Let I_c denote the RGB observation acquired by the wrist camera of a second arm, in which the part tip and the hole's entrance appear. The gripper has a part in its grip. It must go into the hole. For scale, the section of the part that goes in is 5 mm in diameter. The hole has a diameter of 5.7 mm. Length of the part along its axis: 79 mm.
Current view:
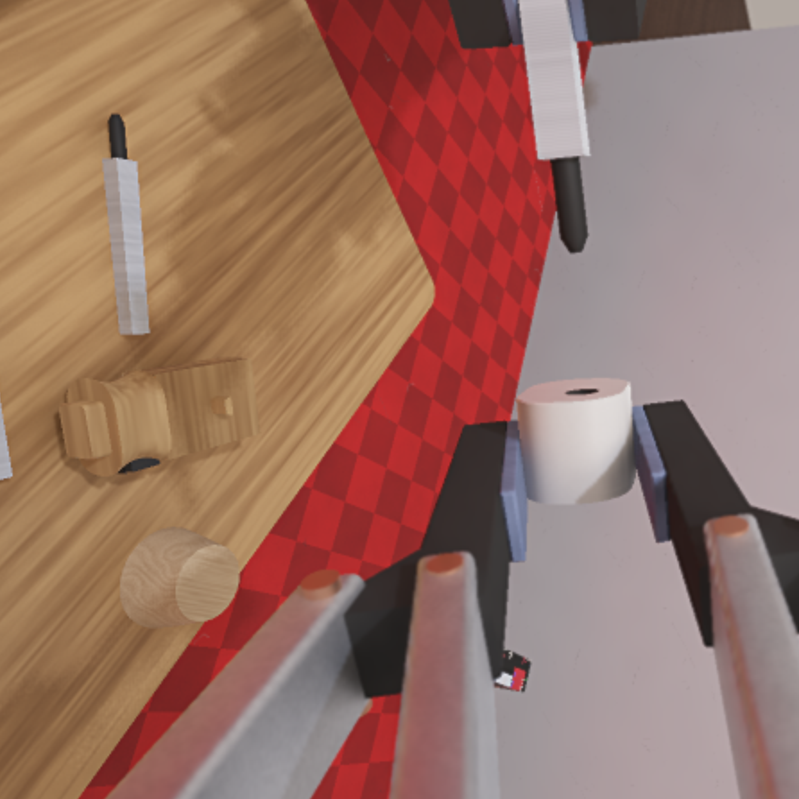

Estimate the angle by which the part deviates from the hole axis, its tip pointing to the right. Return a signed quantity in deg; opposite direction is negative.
2.4
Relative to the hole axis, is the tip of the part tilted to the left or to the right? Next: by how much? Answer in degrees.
right, 2.4°
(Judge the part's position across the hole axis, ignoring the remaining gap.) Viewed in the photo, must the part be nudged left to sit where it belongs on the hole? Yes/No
Yes
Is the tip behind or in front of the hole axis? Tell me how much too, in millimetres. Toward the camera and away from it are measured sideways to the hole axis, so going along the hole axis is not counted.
behind, 1 mm
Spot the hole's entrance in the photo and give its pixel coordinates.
(582, 391)
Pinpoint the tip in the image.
(576, 252)
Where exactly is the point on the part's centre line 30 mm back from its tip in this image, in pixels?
(554, 70)
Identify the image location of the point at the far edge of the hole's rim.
(581, 389)
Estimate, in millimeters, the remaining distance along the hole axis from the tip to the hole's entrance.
25 mm
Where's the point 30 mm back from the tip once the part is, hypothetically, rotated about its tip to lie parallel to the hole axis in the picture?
(561, 72)
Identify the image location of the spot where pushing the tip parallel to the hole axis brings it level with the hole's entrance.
(586, 390)
